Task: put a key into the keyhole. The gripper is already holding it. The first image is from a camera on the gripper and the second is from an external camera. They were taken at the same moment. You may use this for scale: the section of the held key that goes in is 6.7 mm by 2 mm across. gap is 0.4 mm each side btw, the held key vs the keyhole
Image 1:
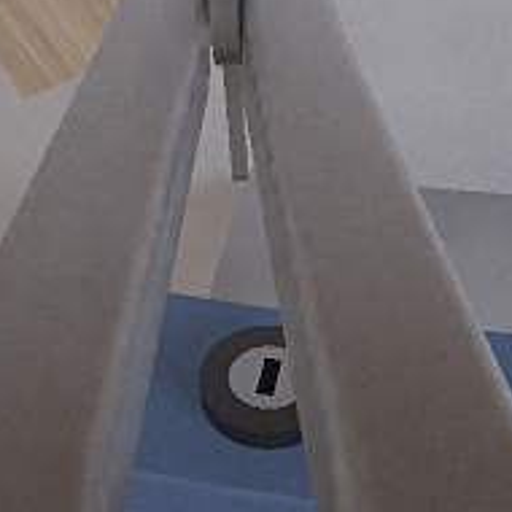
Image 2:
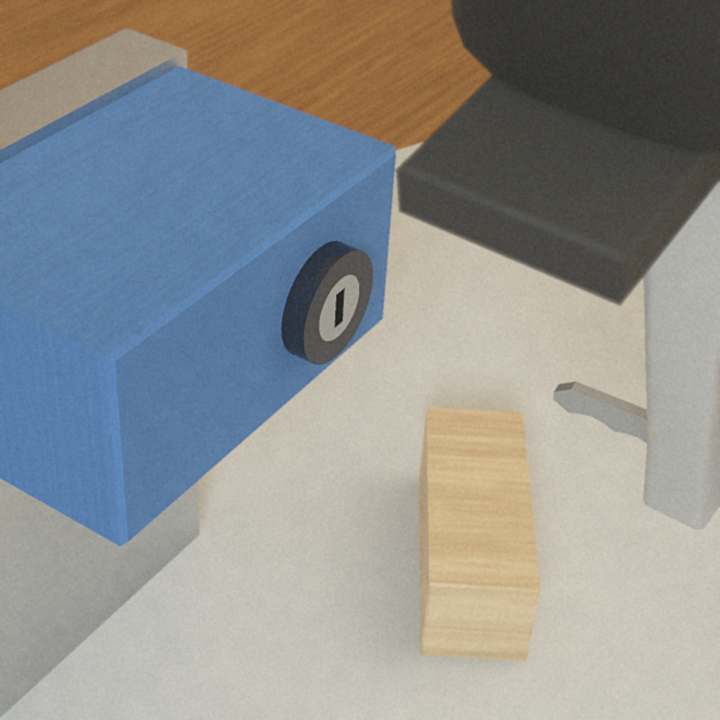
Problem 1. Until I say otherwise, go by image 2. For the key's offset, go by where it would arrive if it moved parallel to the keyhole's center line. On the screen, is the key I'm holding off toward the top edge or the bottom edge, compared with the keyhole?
top

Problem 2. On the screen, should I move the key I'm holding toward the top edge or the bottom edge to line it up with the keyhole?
bottom

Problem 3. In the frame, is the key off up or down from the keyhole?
up

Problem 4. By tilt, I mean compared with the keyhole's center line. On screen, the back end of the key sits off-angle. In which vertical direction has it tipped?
Up

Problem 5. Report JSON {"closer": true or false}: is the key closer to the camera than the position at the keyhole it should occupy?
{"closer": false}

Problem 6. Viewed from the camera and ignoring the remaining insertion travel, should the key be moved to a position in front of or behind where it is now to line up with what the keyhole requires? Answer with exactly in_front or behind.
in_front

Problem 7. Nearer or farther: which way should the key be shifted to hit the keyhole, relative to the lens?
Nearer
